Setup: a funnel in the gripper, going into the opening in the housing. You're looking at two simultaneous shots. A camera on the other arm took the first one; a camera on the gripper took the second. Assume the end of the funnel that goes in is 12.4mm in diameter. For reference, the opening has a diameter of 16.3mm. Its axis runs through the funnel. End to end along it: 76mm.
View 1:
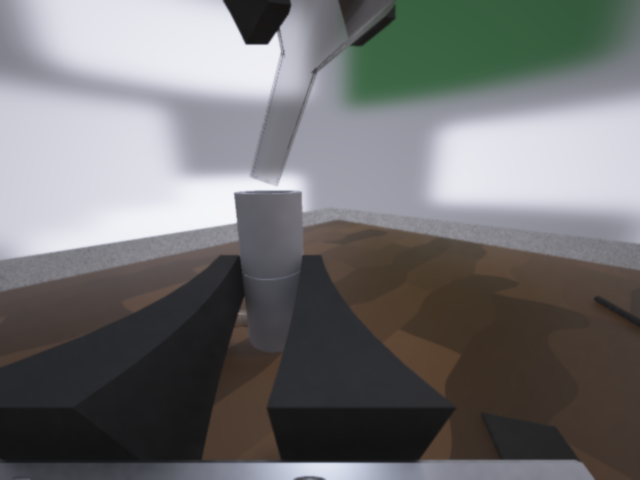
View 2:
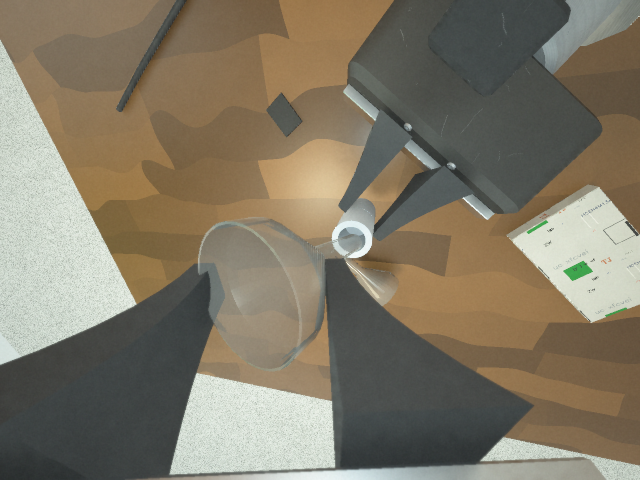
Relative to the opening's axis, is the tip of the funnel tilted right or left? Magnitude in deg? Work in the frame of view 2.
Right, 20°
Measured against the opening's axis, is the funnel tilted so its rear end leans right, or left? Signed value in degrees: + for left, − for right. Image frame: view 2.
20
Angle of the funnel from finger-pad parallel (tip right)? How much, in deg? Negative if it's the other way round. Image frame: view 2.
35
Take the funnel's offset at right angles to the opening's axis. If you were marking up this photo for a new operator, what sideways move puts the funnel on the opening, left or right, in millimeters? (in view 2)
Left, 2 mm
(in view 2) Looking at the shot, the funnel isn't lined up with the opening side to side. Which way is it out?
Right
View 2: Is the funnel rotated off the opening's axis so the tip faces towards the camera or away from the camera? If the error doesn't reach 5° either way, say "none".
none
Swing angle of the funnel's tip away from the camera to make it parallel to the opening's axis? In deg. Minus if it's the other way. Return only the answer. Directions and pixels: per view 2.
-4
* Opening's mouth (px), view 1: [268, 191]
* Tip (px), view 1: [263, 181]
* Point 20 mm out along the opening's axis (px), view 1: [264, 130]
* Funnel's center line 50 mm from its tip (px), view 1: [311, 23]
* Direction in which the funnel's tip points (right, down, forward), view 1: [-0.34, 0.92, 0.18]
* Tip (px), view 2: [353, 242]
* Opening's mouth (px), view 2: [351, 240]
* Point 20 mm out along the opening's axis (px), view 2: [346, 255]
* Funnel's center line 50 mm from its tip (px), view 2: [297, 269]
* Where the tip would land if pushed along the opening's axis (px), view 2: [354, 240]
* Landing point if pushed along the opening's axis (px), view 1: [264, 191]
